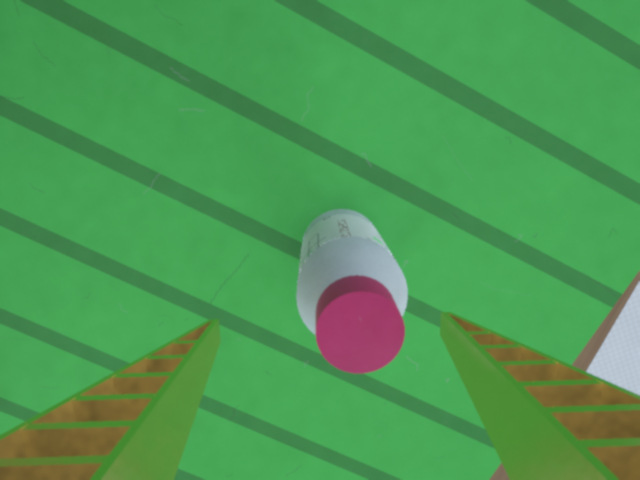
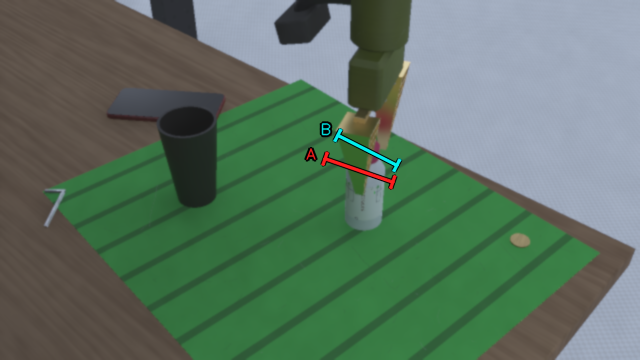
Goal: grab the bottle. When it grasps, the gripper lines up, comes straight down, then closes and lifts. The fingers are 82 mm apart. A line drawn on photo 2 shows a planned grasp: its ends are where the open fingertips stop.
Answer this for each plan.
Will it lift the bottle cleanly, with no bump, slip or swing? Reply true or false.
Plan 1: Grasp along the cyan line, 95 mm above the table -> true
